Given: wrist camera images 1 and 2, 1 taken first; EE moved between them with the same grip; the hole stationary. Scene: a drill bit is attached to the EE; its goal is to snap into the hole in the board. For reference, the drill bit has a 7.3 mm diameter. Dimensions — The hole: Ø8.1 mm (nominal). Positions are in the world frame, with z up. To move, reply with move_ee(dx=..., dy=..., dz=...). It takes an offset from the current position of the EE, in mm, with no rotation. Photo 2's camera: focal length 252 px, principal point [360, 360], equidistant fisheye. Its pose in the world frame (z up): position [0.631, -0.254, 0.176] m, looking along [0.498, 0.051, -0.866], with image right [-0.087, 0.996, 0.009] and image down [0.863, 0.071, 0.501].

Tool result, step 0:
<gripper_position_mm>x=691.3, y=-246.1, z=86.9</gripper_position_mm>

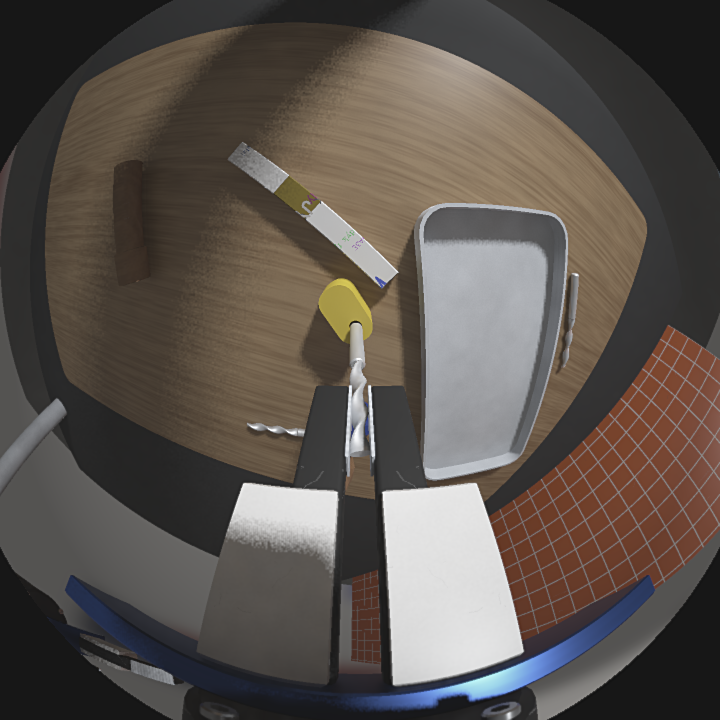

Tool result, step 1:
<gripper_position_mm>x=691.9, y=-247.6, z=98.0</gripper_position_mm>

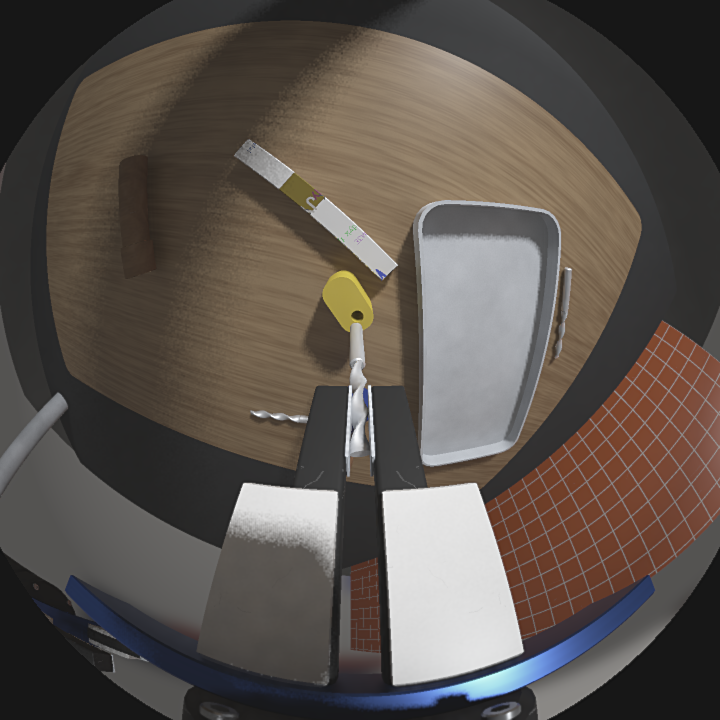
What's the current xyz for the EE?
x=691.9, y=-247.6, z=98.0
